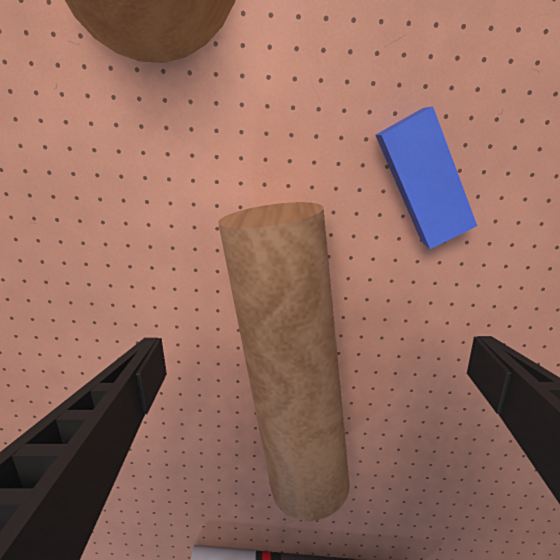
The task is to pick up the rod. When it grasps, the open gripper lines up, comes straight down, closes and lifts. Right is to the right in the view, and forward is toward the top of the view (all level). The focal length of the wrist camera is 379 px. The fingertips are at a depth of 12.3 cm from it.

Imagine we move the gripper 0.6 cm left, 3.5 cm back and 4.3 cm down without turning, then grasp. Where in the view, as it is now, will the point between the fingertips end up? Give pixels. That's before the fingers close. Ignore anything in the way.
(294, 367)

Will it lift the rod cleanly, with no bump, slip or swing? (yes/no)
yes

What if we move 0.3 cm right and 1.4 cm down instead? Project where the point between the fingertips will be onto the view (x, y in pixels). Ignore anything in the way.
(321, 333)

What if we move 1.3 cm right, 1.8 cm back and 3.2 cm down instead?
(339, 350)

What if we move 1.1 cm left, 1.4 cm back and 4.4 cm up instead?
(279, 511)

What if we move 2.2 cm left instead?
(249, 355)

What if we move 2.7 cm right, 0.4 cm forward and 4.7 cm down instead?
(369, 287)

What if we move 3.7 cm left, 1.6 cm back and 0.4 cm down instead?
(209, 388)

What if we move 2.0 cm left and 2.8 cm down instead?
(260, 316)
